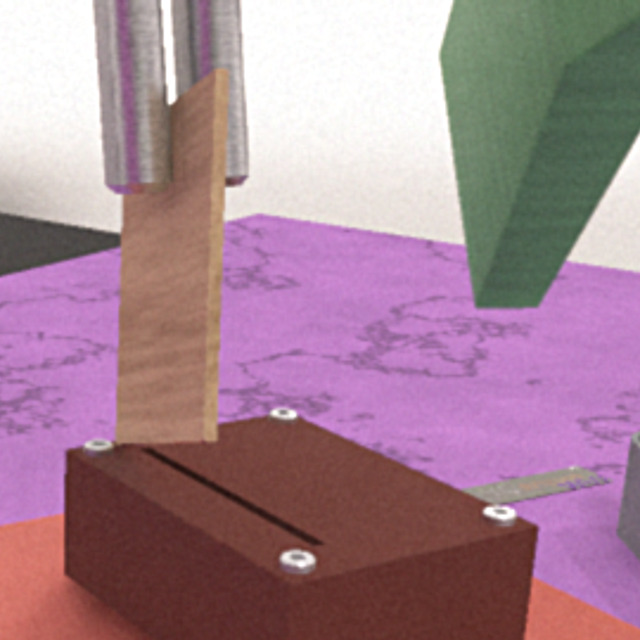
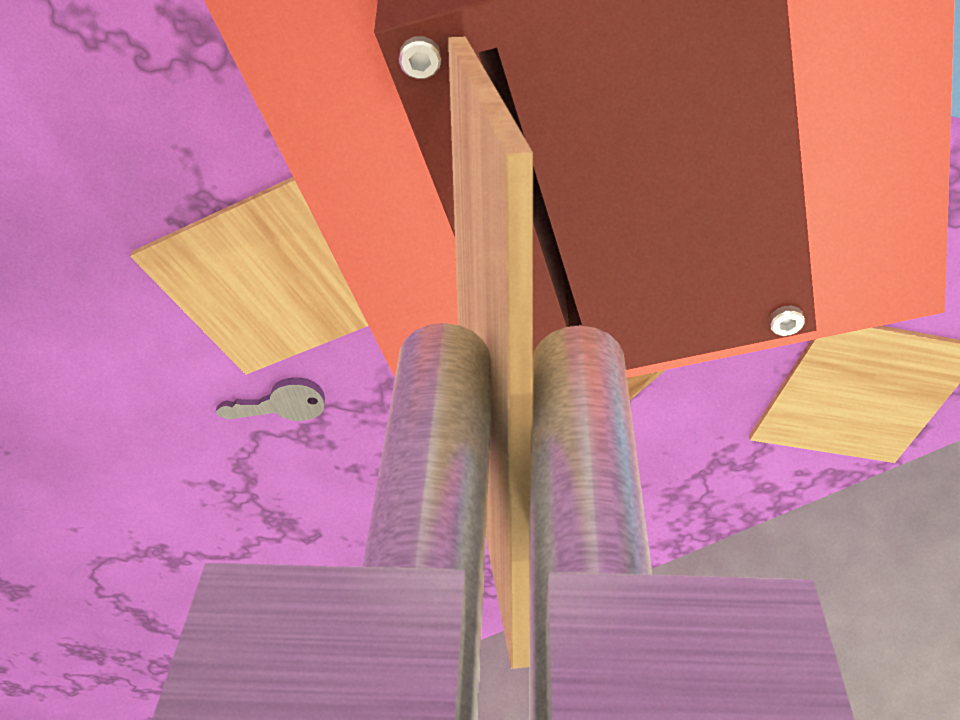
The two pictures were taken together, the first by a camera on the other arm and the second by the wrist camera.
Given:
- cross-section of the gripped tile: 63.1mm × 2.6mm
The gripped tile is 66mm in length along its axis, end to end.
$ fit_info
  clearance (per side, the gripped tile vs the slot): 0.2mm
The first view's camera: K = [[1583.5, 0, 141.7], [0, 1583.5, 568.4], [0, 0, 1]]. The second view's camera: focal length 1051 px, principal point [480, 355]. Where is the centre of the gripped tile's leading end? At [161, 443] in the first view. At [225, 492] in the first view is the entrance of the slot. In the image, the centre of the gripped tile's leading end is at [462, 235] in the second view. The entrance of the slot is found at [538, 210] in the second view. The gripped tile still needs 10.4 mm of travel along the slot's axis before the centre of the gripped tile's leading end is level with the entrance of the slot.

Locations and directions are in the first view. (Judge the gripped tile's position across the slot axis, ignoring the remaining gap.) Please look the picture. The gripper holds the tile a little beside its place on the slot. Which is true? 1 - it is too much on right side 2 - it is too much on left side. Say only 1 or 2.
2
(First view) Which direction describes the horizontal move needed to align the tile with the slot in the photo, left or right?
Right
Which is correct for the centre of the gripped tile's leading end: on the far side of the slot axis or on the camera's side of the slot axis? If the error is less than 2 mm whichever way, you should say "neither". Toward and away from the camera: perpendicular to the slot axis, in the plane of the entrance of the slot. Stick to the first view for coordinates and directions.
neither
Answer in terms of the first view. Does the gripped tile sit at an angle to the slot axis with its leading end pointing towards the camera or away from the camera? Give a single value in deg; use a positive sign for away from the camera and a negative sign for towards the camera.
-20
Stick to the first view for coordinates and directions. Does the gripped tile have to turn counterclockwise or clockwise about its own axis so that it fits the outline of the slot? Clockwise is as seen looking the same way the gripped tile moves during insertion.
Counterclockwise
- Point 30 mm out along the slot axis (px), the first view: [231, 348]
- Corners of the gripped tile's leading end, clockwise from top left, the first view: [115, 445], [203, 441], [216, 441], [126, 445]
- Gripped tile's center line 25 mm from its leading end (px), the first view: [165, 317]
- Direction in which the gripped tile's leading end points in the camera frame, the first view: [-0.03, 1.00, 0.06]
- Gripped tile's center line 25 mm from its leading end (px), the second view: [479, 294]
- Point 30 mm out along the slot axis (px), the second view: [548, 330]
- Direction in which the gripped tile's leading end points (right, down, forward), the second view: [-0.11, -0.44, 0.89]
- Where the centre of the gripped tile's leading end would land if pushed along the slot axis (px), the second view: [462, 197]
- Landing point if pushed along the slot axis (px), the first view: [159, 492]
